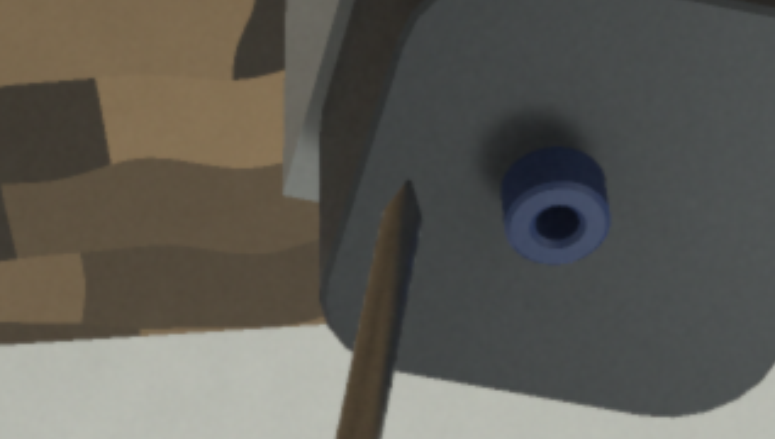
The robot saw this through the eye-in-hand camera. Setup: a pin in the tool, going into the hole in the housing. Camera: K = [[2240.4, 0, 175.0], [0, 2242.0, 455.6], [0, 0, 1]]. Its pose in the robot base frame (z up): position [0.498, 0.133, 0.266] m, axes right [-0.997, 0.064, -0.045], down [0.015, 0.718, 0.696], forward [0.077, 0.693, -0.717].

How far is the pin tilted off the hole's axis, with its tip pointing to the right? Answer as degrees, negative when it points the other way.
8
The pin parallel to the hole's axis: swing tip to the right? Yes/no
No
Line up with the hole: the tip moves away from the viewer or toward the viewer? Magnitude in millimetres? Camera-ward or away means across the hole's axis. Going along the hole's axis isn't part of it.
Away, 9.2 mm
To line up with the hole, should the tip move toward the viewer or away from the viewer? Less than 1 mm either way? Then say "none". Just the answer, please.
Away
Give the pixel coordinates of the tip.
(409, 182)
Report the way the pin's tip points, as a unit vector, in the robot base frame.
[-0.15, 0.01, -0.99]
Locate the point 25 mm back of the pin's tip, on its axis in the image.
(363, 415)
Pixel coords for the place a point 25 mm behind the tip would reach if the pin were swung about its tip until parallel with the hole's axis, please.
(420, 420)
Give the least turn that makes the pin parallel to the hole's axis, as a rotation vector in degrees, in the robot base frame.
[-1, -8, 0]
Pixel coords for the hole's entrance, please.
(557, 226)
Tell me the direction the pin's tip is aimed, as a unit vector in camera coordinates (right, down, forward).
[0.19, -0.68, 0.71]
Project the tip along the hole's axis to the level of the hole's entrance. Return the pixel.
(407, 143)
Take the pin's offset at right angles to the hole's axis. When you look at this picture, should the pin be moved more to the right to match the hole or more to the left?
right
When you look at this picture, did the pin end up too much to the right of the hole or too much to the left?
left
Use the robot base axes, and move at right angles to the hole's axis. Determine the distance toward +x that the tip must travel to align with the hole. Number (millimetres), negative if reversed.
-11.4
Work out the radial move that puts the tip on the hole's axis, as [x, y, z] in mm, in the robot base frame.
[-11.4, 8.1, 0.0]
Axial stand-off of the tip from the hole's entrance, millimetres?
4.7 mm
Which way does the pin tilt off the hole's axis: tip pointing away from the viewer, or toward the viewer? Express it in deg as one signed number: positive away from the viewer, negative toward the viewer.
2
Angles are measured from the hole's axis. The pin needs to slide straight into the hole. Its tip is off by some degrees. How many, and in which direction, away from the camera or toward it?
2 degrees, away from the camera.
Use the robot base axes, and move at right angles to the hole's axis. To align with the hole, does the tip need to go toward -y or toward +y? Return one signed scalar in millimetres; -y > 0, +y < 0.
-8.1
